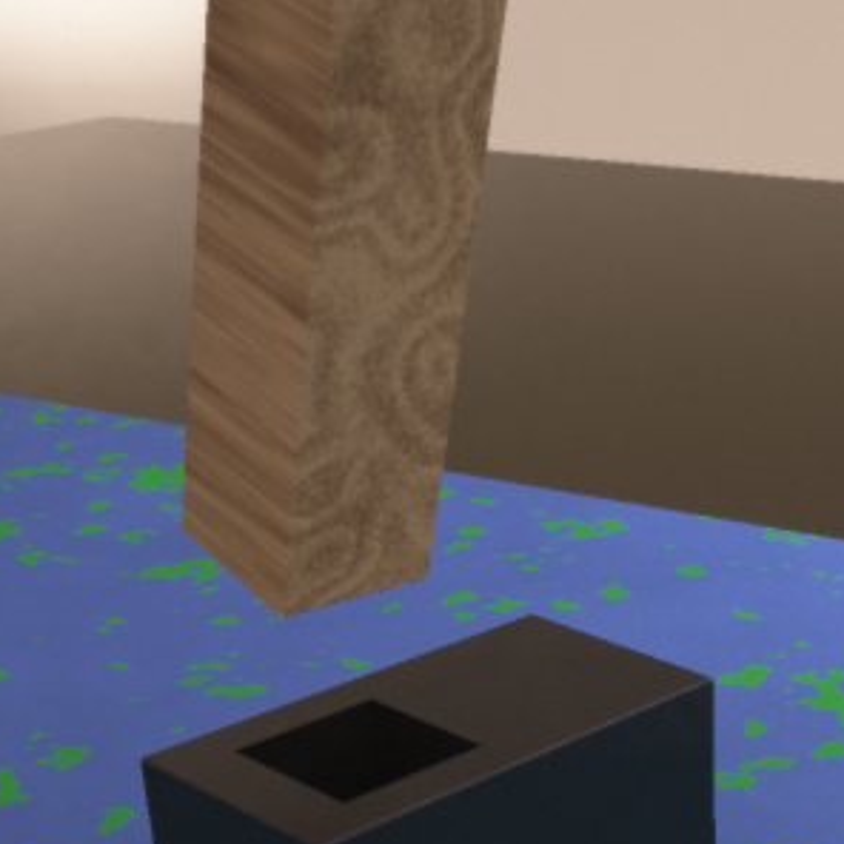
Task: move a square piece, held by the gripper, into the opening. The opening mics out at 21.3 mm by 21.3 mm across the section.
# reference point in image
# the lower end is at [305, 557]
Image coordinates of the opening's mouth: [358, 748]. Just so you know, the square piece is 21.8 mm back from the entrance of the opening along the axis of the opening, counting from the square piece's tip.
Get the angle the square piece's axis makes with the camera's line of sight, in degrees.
59°
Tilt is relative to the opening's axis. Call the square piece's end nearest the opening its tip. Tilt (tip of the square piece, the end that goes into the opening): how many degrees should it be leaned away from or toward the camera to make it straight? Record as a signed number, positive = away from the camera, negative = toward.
-12°
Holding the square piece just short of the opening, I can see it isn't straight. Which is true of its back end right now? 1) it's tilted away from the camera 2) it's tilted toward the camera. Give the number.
2
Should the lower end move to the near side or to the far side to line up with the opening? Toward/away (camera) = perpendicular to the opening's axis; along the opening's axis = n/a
Near side
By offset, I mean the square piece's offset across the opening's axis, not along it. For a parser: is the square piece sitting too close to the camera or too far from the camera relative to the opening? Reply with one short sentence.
It is too far from the camera.
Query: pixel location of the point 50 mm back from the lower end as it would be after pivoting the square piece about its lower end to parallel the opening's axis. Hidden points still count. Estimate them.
[259, 117]
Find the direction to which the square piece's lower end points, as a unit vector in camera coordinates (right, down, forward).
[-0.21, 0.77, 0.60]
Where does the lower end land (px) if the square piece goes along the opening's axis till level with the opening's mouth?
[322, 723]
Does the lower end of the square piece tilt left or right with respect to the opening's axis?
Left
